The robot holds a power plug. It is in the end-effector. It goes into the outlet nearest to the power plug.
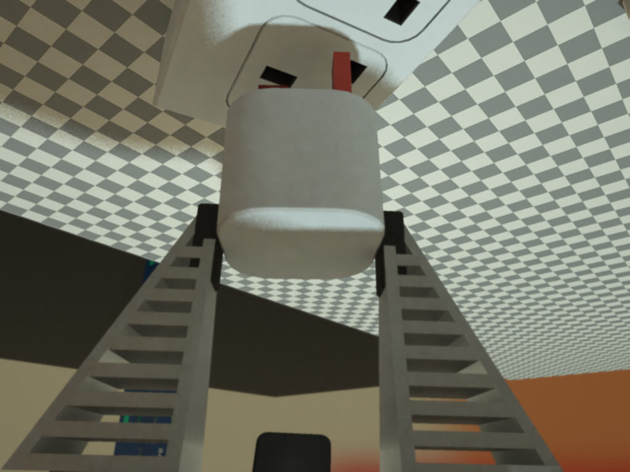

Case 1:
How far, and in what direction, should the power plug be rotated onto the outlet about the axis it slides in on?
24 degrees clockwise
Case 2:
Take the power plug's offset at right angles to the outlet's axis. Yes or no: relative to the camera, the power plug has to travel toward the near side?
No
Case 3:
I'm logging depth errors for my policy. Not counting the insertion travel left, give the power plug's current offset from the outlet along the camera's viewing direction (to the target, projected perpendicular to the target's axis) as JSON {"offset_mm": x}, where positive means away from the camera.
{"offset_mm": -4}
